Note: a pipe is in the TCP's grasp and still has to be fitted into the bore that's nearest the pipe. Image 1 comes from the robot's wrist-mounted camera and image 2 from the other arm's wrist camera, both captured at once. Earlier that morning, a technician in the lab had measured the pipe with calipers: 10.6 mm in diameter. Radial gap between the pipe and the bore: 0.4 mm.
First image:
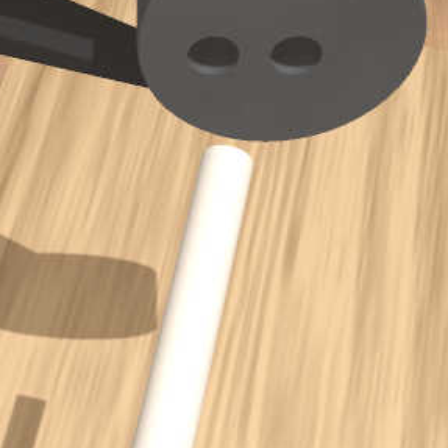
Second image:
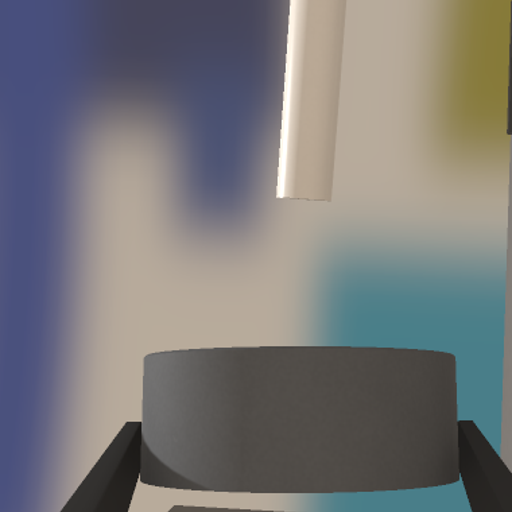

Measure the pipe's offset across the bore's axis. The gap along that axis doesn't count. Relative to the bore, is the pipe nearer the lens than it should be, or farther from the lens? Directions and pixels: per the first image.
Nearer
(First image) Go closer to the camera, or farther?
Farther.
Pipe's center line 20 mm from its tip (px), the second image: (311, 94)
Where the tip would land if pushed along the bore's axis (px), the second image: (304, 352)
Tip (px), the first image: (227, 161)
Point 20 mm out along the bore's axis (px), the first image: (217, 127)
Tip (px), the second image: (303, 199)
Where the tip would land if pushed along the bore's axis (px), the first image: (220, 52)
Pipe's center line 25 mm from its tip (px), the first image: (203, 268)
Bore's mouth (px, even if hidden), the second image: (309, 352)
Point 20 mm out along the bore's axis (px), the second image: (308, 246)
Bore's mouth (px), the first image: (213, 55)
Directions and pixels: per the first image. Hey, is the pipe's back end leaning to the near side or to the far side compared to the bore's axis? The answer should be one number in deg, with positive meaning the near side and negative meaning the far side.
-3
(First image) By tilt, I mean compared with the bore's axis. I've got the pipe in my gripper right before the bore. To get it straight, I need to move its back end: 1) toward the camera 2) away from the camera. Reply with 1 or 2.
1
